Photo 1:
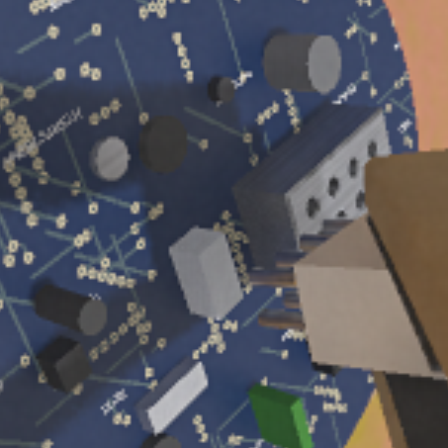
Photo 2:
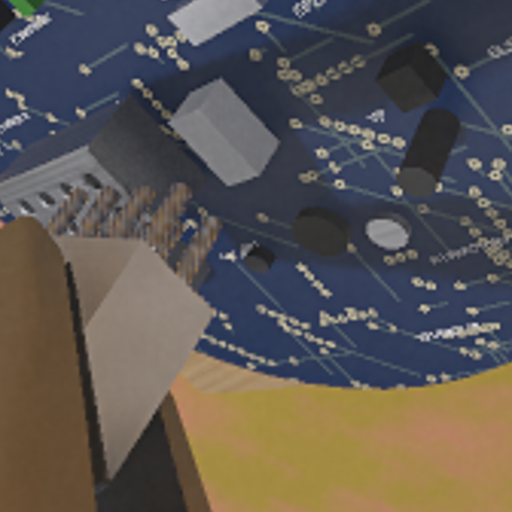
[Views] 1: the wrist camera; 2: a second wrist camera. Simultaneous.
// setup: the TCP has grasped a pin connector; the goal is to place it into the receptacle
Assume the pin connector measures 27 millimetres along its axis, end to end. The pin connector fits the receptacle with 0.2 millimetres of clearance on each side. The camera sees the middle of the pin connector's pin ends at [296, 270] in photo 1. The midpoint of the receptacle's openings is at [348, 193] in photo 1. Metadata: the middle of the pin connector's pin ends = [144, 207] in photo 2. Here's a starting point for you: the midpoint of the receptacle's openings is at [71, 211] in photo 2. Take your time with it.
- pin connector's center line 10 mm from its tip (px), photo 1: [368, 274]
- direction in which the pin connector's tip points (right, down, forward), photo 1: [-0.68, -0.02, 0.73]
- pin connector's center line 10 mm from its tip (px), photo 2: [91, 287]
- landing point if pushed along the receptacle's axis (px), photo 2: [162, 182]
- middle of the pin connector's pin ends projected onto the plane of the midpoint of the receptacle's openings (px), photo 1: [272, 264]
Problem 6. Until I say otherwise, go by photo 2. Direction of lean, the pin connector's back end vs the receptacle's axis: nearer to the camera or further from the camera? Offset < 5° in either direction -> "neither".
further
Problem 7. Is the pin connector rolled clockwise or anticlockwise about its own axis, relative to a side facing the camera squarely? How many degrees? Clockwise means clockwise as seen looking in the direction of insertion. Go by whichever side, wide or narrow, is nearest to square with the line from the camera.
34° clockwise
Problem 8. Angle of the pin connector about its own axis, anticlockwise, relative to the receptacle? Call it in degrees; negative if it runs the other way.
-11
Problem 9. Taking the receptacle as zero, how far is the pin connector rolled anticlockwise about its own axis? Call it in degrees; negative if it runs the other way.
-11
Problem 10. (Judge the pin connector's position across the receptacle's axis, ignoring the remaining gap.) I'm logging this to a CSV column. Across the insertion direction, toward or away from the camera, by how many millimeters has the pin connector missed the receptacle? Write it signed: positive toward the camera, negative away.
16
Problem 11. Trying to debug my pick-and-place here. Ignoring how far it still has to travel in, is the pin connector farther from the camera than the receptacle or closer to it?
Closer
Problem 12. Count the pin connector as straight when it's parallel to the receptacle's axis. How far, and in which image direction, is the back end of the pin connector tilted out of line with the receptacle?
4° to the right
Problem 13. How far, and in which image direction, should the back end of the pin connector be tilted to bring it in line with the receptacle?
4° to the left
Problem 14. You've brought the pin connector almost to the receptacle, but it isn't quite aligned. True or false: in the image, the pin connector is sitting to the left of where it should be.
False
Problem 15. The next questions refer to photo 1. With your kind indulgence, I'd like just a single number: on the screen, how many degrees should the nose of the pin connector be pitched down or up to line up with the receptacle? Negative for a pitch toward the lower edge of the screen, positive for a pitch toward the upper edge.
+8°
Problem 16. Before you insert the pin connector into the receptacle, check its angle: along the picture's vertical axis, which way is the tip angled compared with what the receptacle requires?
Down
